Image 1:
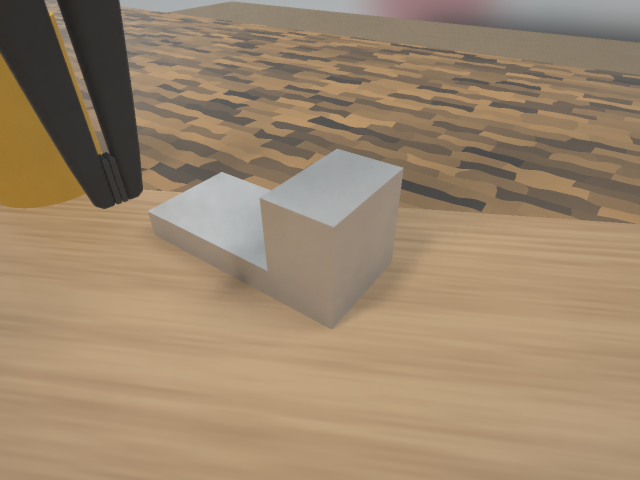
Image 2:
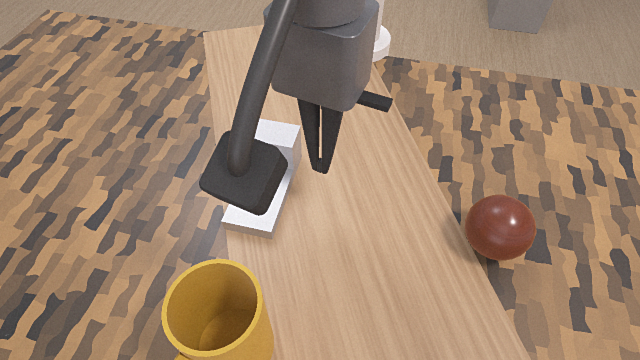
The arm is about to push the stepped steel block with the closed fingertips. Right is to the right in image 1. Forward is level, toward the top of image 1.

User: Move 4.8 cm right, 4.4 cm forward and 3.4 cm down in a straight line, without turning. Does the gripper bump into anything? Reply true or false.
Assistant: false
